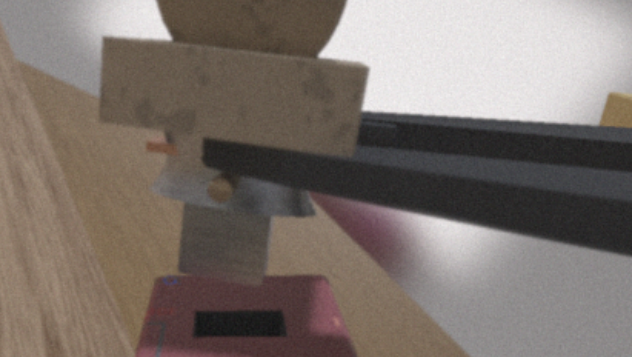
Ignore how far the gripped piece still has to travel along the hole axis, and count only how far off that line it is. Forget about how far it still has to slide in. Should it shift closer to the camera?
Yes
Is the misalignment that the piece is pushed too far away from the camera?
Yes
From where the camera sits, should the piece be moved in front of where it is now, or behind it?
in front
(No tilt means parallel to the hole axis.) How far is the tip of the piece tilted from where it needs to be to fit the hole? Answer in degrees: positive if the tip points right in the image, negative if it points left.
-7°
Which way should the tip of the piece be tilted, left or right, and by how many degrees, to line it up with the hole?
Right, 7 degrees
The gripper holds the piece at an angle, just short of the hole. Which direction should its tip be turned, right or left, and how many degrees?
Right, 7 degrees
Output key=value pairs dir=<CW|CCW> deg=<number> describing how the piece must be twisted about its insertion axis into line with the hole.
dir=CCW deg=11
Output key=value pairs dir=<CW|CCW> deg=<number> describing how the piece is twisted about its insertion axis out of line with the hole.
dir=CW deg=11
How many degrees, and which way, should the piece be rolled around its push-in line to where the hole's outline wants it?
11° counterclockwise.
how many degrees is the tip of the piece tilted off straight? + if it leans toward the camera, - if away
+2°
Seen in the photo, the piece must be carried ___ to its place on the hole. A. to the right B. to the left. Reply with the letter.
A
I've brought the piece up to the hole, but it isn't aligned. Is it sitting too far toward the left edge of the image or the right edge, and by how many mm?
The left edge, 2.8 mm
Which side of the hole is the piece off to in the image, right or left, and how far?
Left, 2.8 mm
